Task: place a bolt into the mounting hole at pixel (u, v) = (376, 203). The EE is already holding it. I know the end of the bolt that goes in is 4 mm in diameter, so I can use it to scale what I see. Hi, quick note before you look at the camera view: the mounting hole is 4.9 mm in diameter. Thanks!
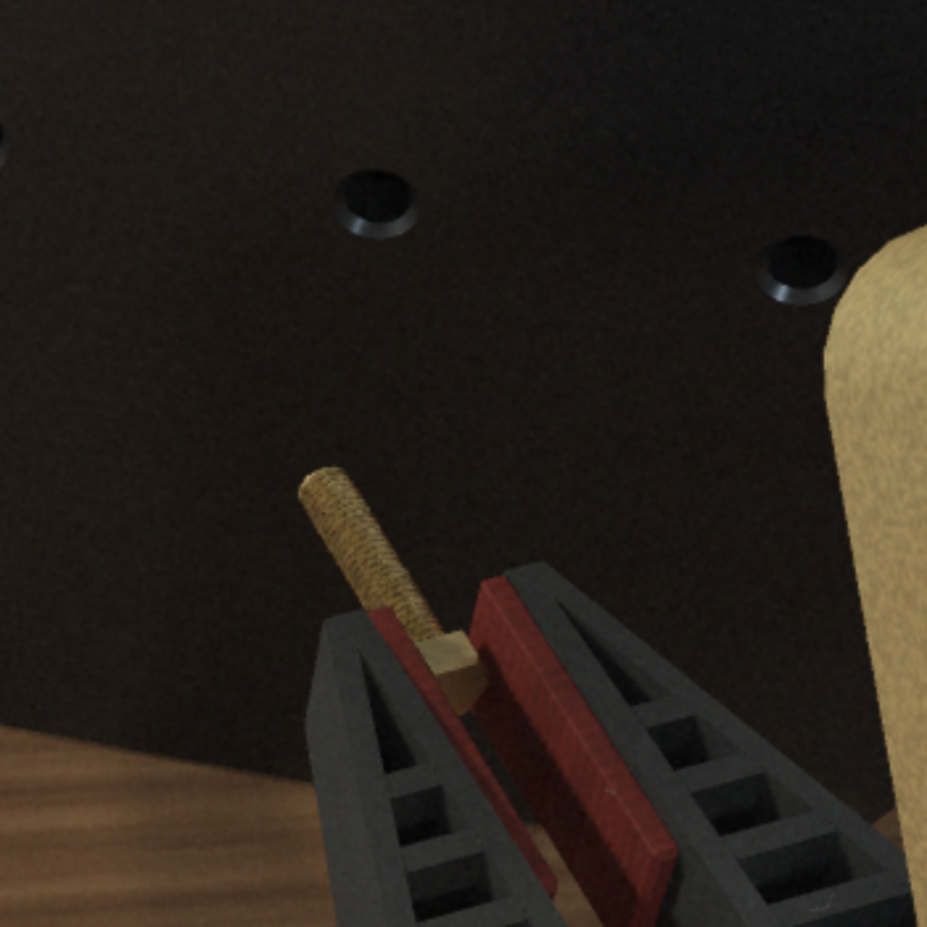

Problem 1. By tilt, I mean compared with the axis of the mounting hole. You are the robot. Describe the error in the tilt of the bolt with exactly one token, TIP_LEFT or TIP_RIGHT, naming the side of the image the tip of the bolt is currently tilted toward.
TIP_LEFT
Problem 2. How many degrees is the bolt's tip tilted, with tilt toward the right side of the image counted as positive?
-33°
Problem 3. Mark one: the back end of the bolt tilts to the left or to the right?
right
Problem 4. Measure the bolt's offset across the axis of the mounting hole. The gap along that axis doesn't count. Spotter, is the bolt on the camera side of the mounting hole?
No
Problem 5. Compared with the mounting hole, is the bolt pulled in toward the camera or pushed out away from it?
Pushed out
